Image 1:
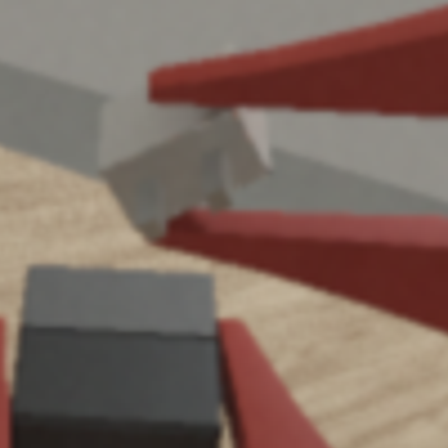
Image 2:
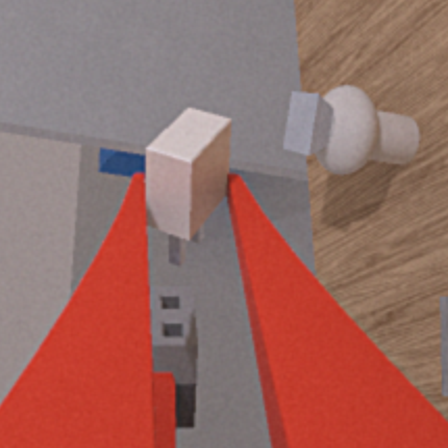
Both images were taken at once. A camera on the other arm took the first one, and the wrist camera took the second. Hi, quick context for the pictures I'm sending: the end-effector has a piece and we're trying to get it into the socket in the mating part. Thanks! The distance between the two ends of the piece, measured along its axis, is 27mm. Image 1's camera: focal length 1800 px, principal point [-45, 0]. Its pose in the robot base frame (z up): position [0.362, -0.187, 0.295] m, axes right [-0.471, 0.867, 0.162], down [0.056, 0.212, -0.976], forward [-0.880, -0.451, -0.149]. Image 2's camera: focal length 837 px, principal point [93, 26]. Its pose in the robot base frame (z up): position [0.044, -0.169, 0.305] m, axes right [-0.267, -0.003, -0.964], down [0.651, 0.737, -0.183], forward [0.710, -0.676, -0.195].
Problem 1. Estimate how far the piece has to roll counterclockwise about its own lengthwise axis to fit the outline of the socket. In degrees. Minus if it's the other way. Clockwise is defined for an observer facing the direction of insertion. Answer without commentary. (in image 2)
+30.2
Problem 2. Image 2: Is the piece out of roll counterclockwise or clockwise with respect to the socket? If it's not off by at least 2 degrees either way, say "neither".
Clockwise
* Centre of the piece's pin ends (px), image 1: [184, 216]
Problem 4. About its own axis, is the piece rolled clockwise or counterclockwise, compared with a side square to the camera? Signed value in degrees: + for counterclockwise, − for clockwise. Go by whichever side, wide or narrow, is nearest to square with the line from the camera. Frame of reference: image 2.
-25.4
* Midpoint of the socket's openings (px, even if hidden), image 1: [118, 312]
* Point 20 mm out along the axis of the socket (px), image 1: [122, 207]
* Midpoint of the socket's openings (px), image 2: [172, 314]
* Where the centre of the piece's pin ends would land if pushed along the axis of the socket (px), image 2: [184, 337]
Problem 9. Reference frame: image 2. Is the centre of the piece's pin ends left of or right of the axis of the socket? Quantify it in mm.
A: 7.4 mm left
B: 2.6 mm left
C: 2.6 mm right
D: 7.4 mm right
C
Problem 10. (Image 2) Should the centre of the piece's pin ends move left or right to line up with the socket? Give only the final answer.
Left
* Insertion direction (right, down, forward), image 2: [0.02, 0.92, 0.40]
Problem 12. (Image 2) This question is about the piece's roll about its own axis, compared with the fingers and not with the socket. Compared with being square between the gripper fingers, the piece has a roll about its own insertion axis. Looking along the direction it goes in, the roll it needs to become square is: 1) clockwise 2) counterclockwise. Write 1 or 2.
2
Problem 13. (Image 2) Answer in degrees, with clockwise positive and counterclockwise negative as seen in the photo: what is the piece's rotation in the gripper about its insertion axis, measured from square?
+30.2°
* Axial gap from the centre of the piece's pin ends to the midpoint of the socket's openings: 22.4 mm
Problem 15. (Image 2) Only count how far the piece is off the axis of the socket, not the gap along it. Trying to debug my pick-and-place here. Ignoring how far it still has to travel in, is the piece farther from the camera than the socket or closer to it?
Closer
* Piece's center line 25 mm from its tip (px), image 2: [189, 139]
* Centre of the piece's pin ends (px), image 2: [186, 249]
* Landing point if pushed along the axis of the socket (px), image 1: [187, 334]
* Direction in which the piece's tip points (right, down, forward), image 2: [0.02, 0.91, 0.40]
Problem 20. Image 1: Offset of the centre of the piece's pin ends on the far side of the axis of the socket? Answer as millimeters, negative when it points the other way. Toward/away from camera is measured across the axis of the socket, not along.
+2.3
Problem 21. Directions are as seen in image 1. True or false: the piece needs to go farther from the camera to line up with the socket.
False
